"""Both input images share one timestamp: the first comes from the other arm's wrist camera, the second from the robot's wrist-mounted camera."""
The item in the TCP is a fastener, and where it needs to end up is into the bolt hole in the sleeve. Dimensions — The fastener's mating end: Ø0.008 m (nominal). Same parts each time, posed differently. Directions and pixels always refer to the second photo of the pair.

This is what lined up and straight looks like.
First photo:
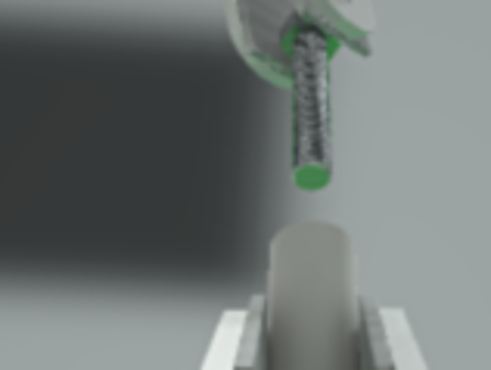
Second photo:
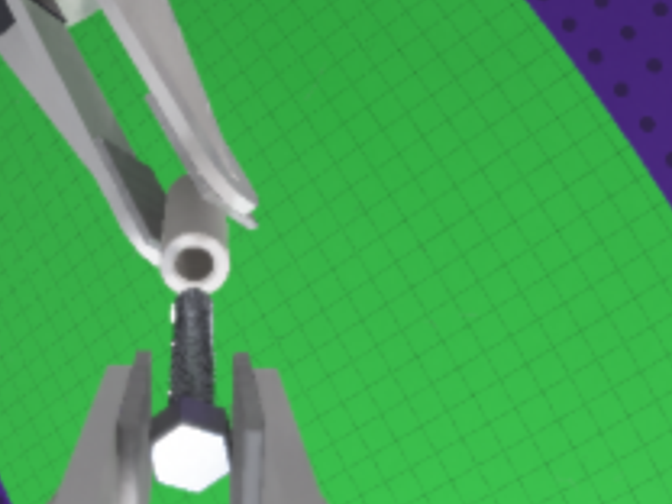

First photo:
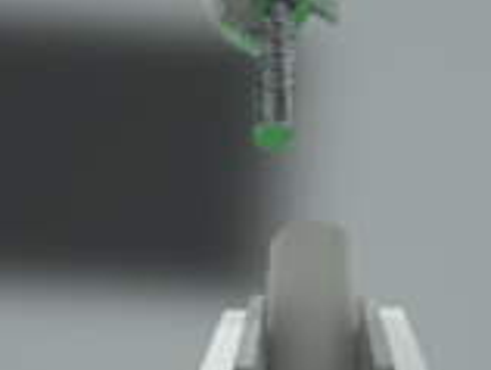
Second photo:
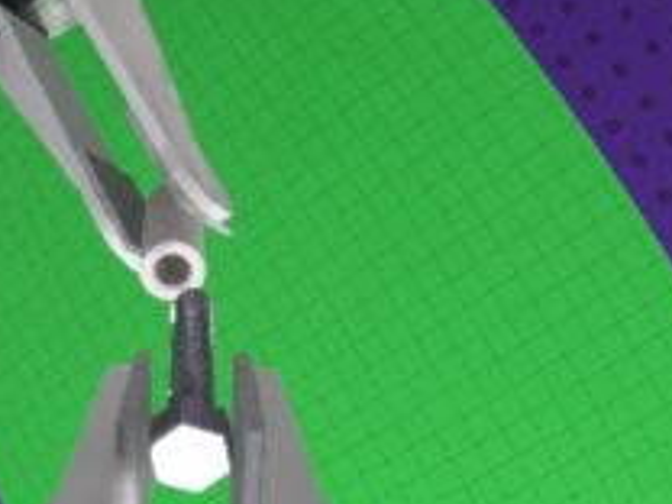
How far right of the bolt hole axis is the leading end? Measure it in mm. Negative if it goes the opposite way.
4.6

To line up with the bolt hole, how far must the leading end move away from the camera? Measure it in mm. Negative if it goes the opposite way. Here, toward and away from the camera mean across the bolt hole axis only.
6.3

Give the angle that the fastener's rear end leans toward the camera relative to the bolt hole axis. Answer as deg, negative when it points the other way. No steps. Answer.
0

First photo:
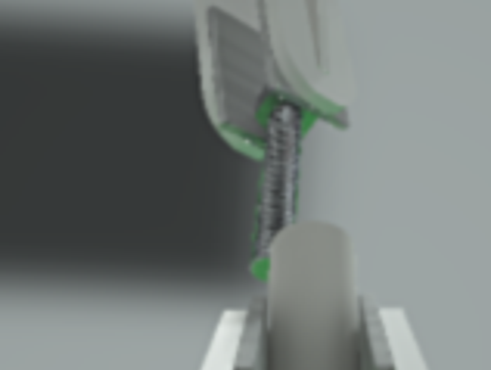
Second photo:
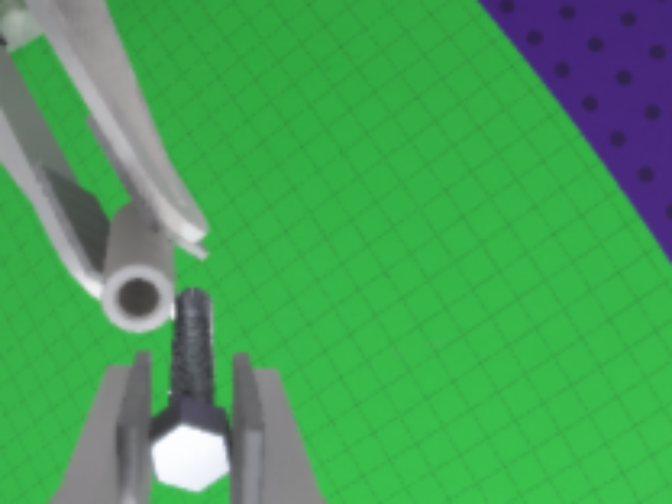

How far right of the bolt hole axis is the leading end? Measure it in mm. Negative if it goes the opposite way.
11.0

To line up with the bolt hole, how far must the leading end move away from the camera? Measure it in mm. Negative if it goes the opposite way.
-0.6

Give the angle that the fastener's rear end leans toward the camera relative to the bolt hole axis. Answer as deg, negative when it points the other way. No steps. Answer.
-2

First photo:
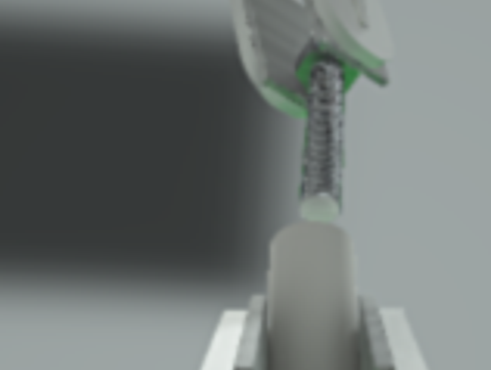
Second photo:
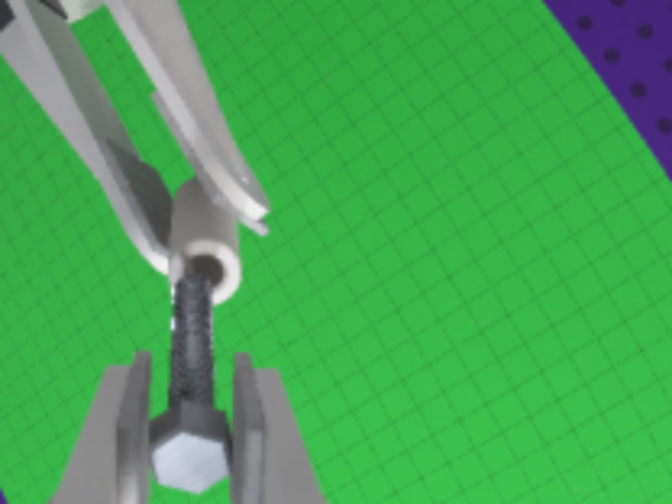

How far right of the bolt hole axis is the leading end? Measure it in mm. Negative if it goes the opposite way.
-2.2

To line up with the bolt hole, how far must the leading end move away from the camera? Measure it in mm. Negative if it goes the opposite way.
0.2

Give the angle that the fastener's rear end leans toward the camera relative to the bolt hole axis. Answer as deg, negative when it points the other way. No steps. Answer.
-4
